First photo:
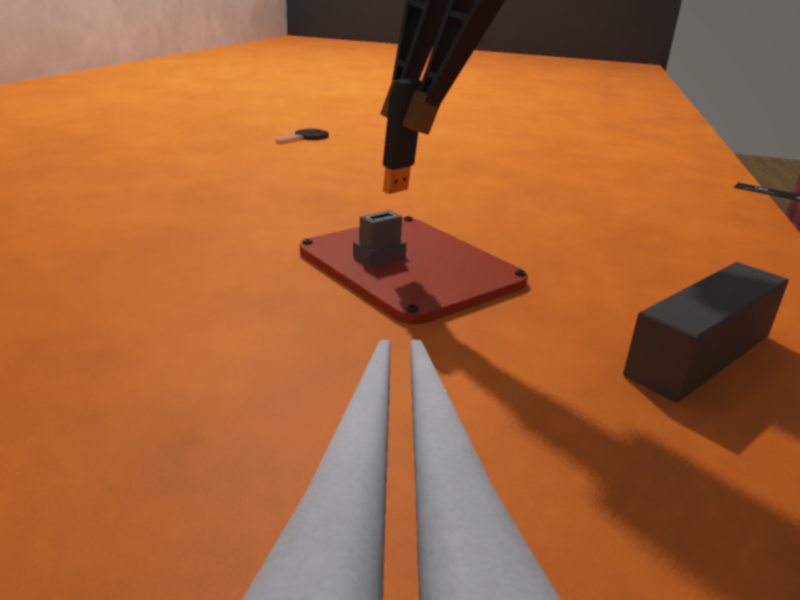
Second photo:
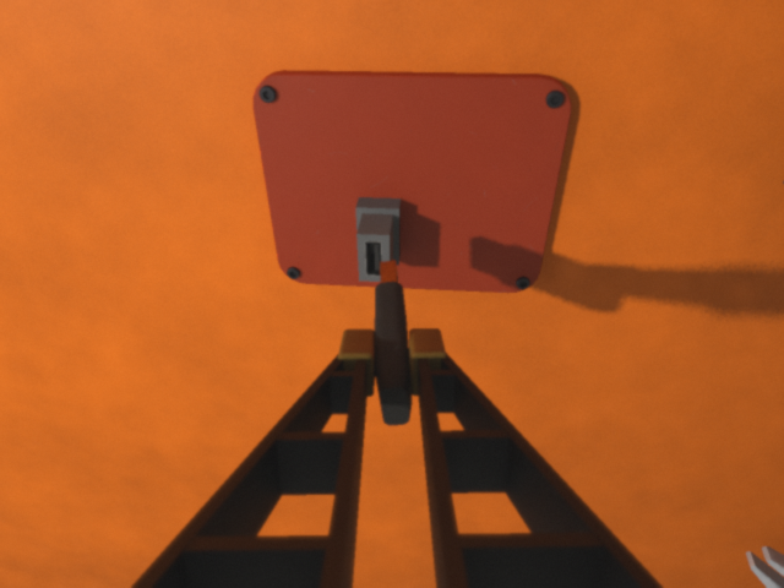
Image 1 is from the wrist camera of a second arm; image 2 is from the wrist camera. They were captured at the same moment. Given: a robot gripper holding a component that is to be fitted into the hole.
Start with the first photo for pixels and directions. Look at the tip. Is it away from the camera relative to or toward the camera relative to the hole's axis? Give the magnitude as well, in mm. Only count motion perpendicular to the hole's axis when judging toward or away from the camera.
Toward, 3 mm

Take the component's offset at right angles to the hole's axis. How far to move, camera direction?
3 mm away from the camera.

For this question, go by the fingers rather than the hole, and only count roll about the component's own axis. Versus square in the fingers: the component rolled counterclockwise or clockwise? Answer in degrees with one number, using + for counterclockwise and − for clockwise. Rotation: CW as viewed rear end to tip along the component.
+5

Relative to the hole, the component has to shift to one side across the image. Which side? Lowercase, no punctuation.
left

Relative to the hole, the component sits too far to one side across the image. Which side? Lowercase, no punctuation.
right

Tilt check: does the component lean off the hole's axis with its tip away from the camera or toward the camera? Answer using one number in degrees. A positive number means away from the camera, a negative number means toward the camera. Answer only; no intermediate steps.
+5

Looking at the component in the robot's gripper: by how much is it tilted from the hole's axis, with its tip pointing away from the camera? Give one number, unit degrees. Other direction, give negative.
+5

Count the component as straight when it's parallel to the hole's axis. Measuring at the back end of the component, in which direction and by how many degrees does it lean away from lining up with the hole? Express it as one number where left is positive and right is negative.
-4°

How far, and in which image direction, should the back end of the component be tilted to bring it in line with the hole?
4° to the left
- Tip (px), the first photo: x=395, y=190
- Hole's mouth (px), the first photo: x=381, y=216
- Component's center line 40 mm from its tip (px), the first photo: x=406, y=101
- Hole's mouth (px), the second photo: x=373, y=258
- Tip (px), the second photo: x=390, y=277
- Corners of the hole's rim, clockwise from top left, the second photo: x=365, y=241, x=381, y=242, x=381, y=275, x=366, y=274
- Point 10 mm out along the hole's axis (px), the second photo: x=369, y=277
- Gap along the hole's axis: 14 mm
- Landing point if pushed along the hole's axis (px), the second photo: x=394, y=252
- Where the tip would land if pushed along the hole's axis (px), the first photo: x=394, y=219

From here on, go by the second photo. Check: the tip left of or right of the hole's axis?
Right

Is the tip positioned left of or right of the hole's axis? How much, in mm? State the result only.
Right, 6 mm

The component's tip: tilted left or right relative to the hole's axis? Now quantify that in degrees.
Left, 6°

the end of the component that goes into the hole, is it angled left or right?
left
